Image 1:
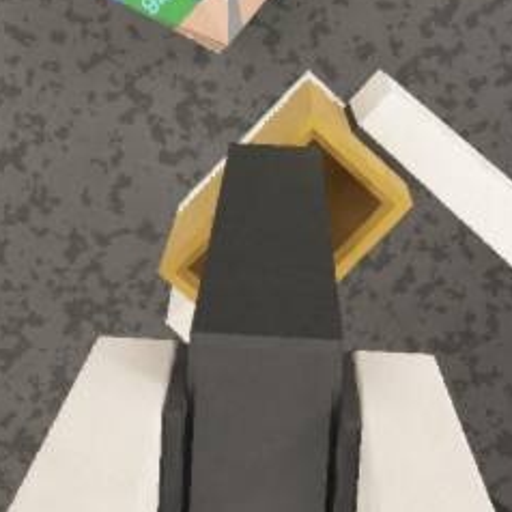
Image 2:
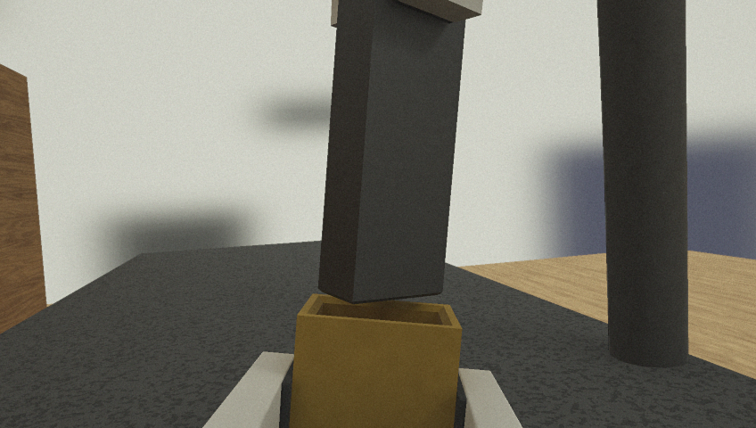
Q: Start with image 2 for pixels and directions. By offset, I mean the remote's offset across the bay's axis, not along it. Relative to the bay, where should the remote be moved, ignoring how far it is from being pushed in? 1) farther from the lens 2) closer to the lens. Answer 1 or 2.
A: 2
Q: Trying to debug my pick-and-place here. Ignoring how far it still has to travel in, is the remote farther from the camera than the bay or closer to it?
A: Farther
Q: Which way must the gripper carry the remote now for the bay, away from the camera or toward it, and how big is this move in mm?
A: Toward the camera, 3.8 mm.
